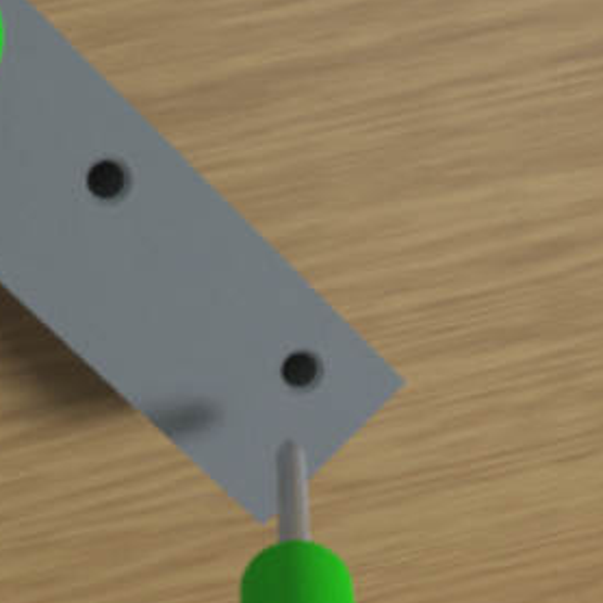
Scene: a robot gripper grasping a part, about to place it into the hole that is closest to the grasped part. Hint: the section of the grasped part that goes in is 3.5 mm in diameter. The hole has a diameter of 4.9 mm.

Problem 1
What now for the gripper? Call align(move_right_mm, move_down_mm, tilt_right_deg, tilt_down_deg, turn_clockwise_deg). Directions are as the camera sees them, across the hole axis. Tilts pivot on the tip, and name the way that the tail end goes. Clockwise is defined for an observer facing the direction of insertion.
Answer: align(4.8, -4.6, 13, -5, 0)
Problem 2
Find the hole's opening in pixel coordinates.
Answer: [300, 371]
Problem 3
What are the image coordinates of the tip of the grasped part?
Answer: [289, 439]
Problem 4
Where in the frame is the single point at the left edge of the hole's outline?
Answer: [282, 372]
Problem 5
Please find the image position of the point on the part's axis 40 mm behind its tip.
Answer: [296, 596]
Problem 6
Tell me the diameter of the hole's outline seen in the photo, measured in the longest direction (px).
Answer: 37 px
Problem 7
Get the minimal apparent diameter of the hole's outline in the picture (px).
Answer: 34 px
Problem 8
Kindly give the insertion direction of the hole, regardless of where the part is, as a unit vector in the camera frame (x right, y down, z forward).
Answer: [-0.21, -0.27, 0.94]
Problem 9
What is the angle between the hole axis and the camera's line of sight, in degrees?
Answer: 22°
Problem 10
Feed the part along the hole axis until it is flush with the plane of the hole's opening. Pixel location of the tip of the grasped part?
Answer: [264, 407]
